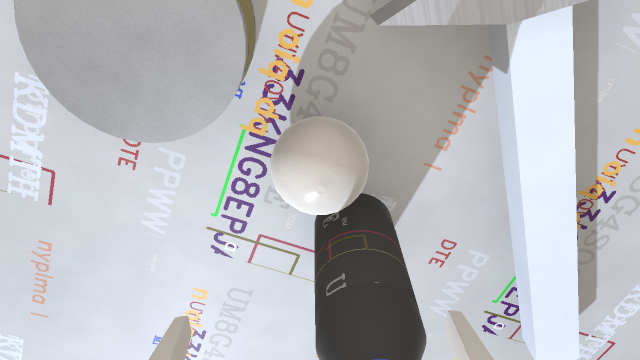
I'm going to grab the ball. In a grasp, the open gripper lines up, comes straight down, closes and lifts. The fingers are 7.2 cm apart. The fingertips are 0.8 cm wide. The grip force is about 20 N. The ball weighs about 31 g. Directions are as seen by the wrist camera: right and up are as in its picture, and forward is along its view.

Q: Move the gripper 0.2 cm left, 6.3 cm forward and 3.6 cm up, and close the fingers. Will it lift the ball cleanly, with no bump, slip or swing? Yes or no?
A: No
